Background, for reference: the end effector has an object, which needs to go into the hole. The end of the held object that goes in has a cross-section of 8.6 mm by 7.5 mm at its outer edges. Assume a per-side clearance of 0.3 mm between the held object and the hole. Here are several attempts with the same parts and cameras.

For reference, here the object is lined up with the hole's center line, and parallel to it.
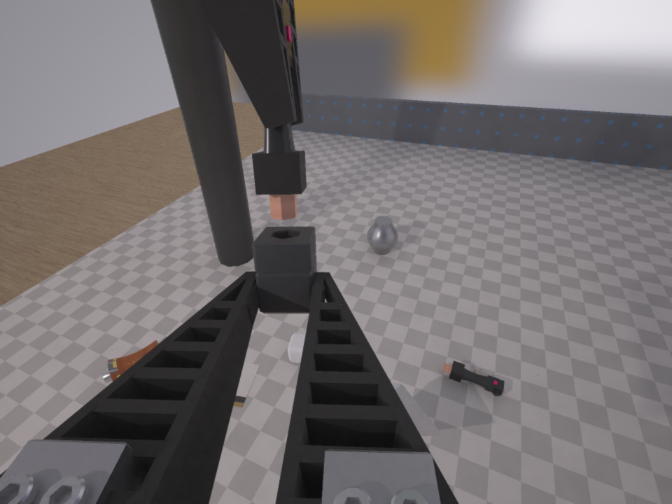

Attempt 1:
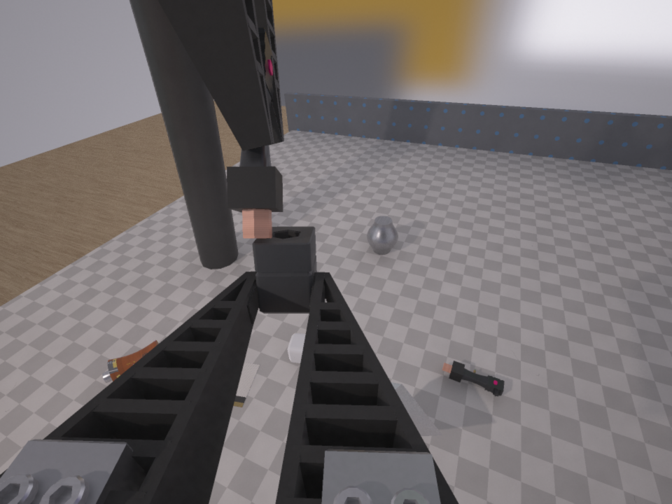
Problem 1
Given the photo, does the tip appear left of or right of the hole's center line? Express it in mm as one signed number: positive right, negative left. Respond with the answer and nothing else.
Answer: -8.4
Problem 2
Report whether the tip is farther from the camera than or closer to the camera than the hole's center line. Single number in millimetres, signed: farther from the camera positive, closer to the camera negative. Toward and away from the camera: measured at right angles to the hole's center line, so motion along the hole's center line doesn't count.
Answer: -6.9
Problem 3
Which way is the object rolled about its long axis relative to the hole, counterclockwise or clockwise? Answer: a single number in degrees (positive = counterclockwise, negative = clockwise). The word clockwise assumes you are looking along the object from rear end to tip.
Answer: 3
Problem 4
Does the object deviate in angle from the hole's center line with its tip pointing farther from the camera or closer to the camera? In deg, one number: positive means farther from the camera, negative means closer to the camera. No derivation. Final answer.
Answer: -17
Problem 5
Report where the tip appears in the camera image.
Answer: (257,238)
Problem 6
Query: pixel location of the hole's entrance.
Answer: (285,234)

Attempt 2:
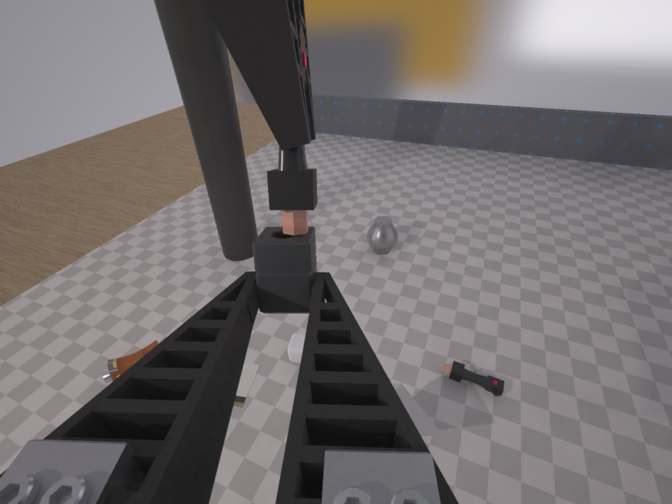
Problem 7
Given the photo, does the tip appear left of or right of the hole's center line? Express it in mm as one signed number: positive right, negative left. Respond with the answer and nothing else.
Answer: 3.2
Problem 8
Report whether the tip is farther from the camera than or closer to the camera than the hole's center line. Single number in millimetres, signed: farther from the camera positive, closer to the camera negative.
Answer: 0.4
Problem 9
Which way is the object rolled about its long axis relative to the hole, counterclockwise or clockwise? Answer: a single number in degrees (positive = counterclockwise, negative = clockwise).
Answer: 0
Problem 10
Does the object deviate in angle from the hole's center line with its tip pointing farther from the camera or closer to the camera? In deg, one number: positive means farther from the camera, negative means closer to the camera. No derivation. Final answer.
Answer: -3
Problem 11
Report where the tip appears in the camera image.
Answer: (296,232)
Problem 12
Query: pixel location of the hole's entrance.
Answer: (285,234)

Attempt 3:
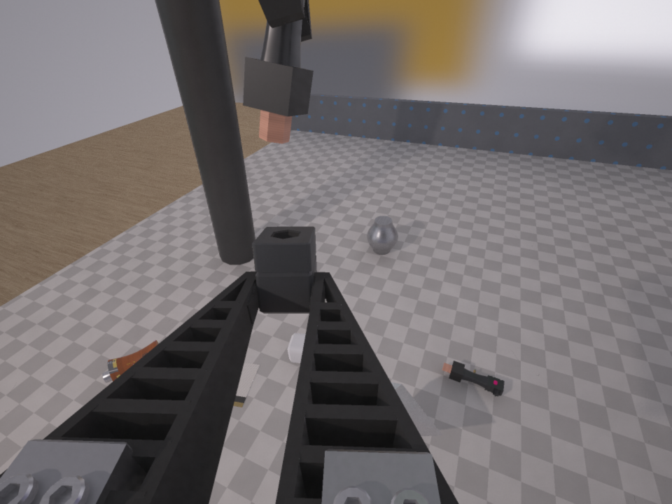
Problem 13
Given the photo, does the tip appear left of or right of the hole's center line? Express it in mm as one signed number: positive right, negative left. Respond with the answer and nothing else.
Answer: -1.4
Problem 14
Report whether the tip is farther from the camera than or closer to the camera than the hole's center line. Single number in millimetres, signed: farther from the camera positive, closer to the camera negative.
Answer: 0.3
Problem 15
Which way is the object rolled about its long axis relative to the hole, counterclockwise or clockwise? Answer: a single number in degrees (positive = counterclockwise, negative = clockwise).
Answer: -16
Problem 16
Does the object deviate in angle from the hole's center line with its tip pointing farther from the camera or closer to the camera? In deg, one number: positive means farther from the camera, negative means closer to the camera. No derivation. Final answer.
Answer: 11
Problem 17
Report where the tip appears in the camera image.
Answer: (274,139)
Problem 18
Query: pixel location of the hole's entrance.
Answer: (285,234)

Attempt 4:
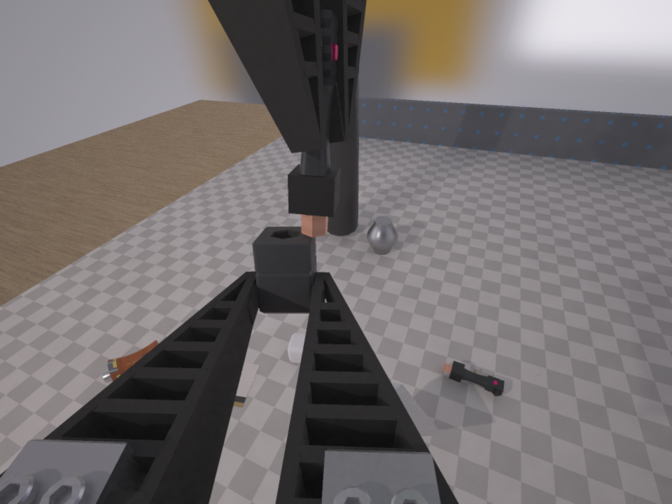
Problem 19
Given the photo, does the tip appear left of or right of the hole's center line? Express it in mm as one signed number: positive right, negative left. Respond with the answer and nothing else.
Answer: 9.1
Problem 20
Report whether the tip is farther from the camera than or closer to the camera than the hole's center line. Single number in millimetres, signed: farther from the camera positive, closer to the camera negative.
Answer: -1.4
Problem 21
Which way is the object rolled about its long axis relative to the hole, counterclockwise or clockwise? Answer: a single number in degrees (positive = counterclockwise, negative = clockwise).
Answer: -6
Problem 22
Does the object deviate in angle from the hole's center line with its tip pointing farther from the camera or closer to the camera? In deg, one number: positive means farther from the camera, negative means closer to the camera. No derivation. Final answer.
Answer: 8
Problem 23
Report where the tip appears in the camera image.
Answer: (314,231)
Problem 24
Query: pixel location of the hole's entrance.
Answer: (285,234)

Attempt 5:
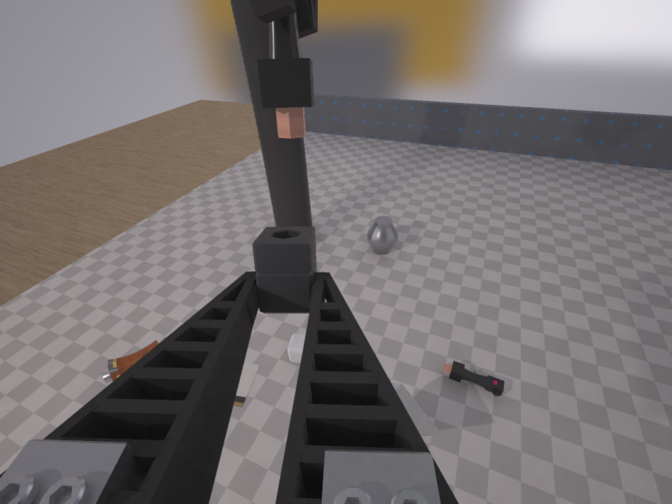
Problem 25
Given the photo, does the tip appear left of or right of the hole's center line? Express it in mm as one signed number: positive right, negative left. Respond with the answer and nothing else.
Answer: 3.8
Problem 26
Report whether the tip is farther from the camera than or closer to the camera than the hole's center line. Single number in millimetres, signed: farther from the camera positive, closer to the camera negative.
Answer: 1.5
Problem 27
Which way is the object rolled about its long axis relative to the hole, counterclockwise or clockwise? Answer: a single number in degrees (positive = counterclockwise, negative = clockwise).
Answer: 2
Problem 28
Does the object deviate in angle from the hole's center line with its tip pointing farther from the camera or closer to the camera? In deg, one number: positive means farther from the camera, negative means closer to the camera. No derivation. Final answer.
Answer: 7
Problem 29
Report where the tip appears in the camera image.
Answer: (292,136)
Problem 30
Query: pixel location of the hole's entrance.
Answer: (285,234)

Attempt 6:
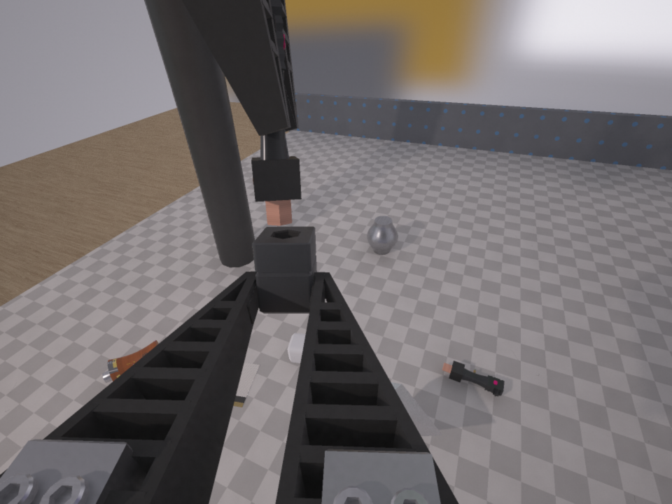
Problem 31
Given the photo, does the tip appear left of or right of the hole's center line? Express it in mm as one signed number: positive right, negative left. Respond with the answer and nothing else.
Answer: -1.7
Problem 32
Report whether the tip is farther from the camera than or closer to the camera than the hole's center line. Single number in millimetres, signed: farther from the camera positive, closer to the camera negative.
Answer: -0.2
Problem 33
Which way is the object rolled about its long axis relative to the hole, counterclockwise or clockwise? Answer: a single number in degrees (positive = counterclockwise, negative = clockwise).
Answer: 14
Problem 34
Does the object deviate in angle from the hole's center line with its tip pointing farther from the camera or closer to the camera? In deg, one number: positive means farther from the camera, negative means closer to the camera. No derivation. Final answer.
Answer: 0
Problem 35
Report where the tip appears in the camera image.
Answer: (279,222)
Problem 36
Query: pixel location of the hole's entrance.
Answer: (285,234)
